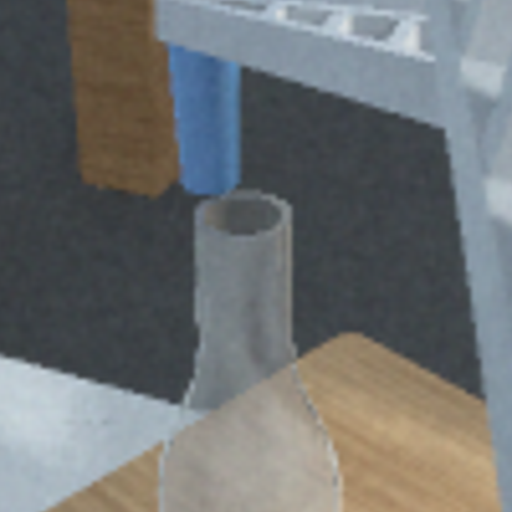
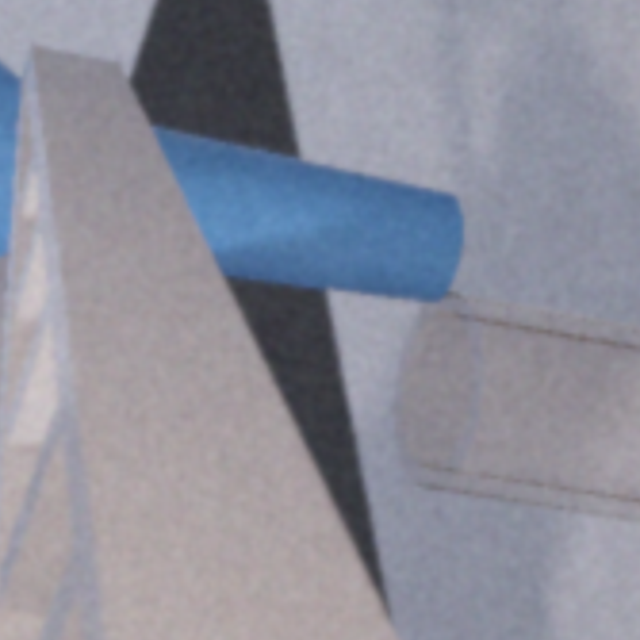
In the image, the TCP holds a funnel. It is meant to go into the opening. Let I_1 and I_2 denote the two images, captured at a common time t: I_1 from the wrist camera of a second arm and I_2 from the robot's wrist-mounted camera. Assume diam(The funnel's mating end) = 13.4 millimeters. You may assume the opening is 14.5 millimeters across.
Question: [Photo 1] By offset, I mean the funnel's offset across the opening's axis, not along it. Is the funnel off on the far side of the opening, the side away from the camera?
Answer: Yes
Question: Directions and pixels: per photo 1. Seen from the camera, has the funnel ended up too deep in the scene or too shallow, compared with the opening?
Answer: Too deep
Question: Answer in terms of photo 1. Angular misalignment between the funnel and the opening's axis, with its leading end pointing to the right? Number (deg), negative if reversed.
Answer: 1.6
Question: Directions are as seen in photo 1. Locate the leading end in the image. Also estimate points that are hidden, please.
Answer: (210,181)
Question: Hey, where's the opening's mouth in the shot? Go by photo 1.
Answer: (243,215)
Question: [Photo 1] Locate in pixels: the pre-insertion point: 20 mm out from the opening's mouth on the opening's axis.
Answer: (241,117)
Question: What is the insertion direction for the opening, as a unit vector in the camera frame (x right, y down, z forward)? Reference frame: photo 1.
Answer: [-0.01, 0.81, 0.59]
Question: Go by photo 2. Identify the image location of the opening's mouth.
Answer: (435,388)
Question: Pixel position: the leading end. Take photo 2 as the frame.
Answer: (438,247)
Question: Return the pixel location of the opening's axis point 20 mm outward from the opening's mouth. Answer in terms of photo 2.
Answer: (229,353)
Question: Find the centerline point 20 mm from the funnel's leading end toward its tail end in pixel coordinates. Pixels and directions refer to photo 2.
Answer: (235,211)
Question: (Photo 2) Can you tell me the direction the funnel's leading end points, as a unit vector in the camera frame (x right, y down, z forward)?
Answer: [0.98, 0.18, 0.10]
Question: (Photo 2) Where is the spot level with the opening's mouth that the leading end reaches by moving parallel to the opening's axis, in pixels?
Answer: (447,249)
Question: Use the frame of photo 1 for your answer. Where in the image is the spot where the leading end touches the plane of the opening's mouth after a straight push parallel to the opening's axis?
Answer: (210,185)
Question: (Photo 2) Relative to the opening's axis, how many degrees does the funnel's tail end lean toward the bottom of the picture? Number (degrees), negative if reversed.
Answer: 0.3
